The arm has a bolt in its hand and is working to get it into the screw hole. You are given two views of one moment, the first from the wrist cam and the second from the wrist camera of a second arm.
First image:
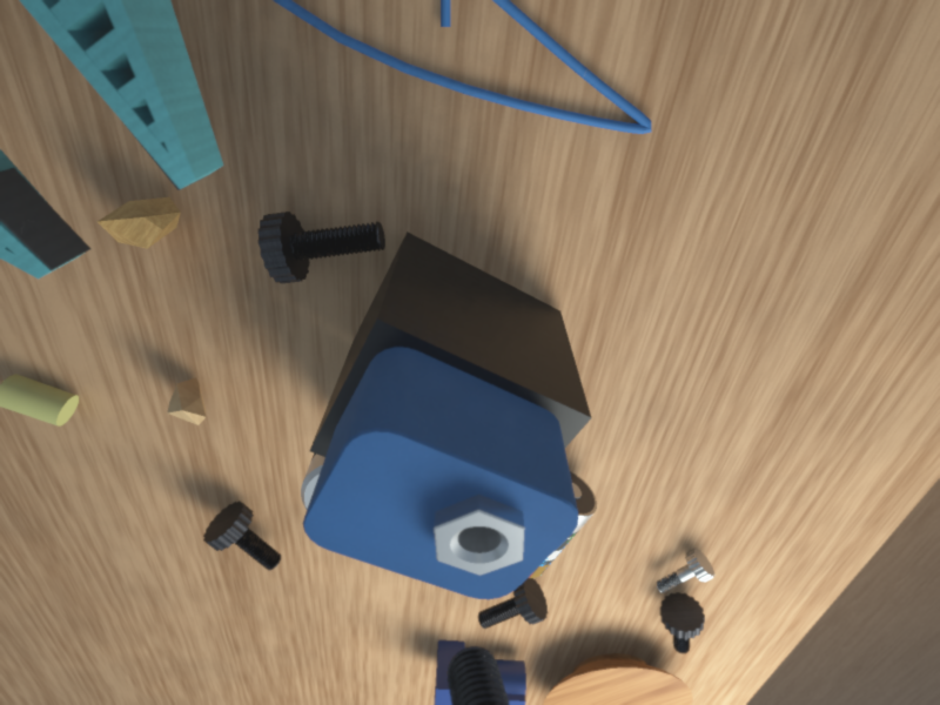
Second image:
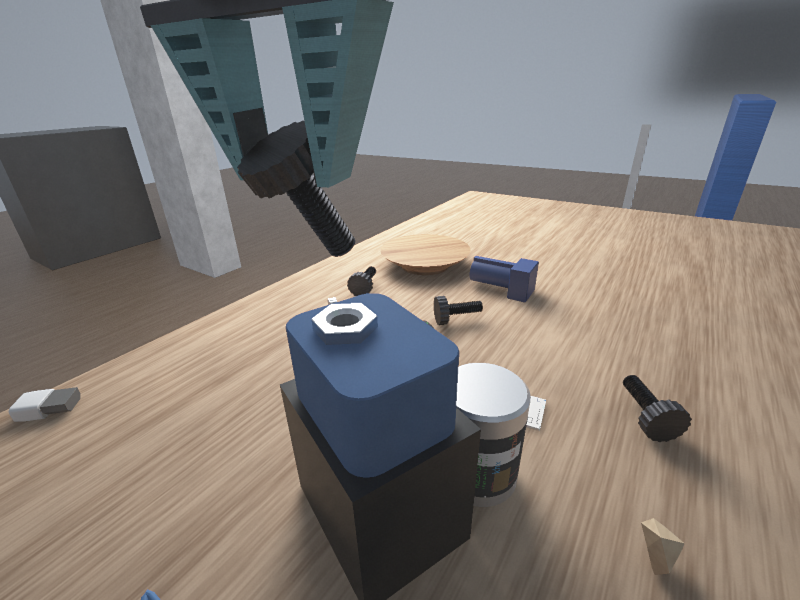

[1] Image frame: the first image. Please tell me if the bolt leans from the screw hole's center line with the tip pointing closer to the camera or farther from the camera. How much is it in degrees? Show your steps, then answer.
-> If it were straight, the bolt would be seen about 65° from end-on
It's seen about 38° from end-on
Its tail end leans 65 - 38 = 27° closer to the camera, so its tip points farther from the camera
Answer: farther, 27 degrees

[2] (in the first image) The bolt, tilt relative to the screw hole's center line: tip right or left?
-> left
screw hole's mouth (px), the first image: [479, 545]
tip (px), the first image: [471, 669]
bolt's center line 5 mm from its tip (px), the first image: [475, 684]
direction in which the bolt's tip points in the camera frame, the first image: [-0.16, -0.09, 0.98]
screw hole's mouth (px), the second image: [344, 317]
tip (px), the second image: [342, 246]
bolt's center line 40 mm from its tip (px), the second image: [284, 161]
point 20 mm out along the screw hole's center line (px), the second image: [340, 275]
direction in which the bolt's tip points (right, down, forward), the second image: [0.40, 0.61, 0.69]
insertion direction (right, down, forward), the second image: [0.03, 0.88, 0.47]
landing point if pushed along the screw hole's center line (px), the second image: [349, 316]
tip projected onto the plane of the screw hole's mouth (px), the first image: [473, 548]
